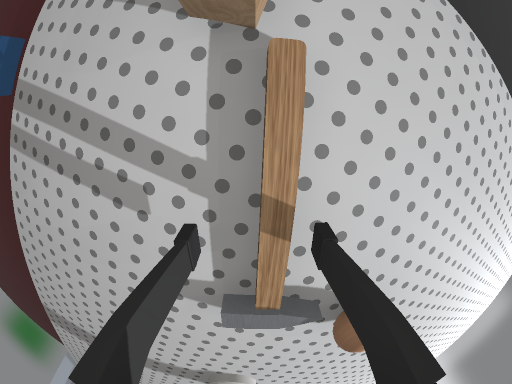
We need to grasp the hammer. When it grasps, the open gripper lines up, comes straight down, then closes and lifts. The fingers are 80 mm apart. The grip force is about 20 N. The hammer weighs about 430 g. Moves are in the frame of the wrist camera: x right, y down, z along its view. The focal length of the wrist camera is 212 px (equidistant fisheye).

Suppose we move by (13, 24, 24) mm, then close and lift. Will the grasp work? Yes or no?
Yes
